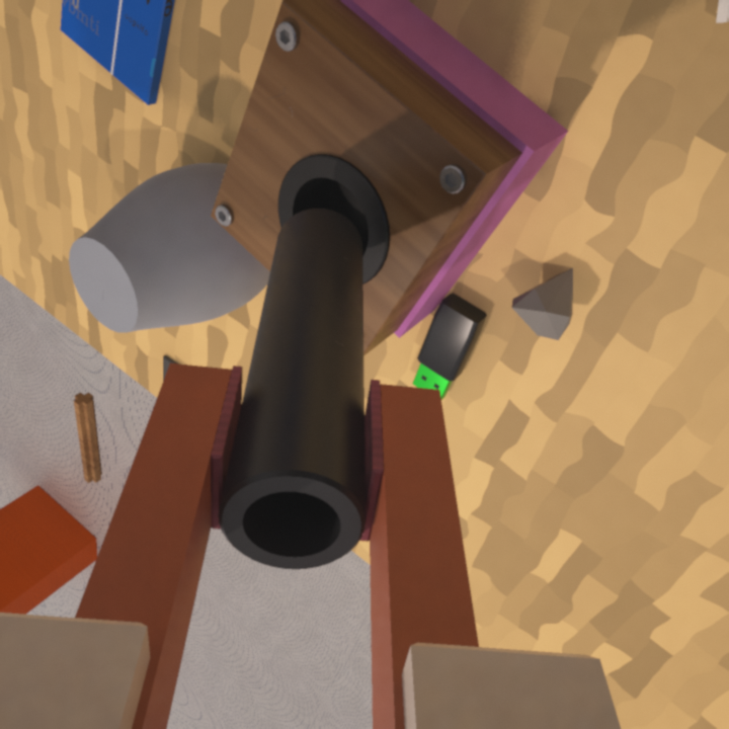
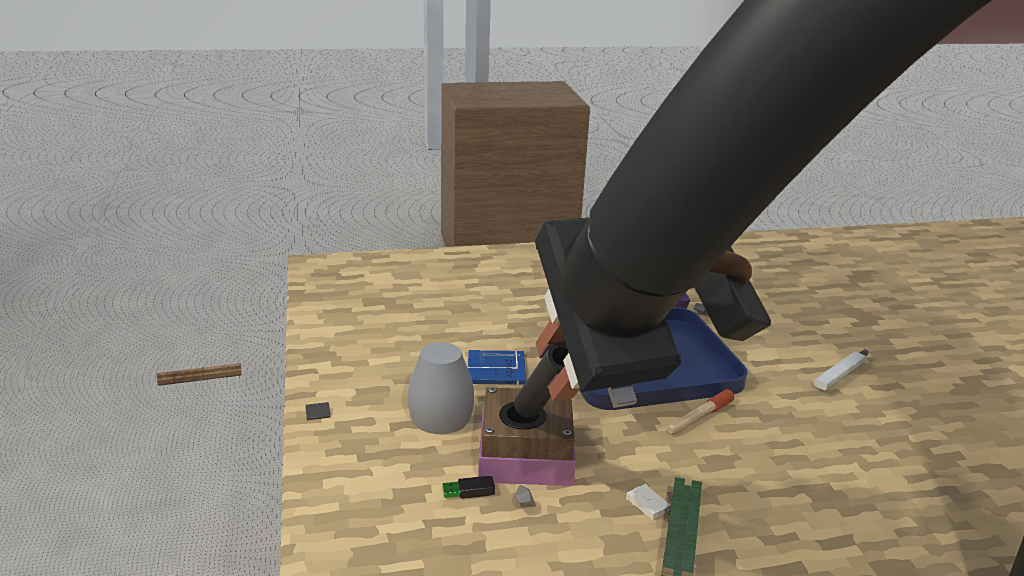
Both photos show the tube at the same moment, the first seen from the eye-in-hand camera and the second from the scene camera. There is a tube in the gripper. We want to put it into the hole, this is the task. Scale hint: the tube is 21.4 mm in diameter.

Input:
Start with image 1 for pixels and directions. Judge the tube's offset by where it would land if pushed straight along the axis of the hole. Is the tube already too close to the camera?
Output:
Yes
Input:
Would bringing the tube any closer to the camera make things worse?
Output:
Yes
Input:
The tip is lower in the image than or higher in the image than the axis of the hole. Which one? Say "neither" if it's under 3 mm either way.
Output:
Lower
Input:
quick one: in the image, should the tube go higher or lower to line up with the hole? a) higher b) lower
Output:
a
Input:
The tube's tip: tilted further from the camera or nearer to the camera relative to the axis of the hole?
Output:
Further
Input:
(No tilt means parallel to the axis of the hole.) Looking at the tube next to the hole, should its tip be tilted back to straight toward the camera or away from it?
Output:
Its tip should be tilted back toward the camera.
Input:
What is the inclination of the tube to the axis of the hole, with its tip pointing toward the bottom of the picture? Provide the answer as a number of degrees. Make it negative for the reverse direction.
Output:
-21
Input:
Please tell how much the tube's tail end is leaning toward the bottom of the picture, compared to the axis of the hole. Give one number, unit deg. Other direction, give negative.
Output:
21
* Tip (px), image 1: (319, 248)
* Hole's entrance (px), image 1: (329, 224)
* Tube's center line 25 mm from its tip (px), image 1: (314, 300)
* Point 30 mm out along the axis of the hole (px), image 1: (253, 264)
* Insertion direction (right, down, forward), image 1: [0.57, -0.45, 0.69]
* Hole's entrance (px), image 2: (522, 413)
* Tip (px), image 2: (527, 404)
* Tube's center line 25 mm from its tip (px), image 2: (536, 391)
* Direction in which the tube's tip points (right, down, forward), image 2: [-0.25, 0.48, 0.84]
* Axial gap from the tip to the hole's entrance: 13.5 mm
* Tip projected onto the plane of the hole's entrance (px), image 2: (526, 418)
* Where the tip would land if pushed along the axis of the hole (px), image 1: (351, 231)
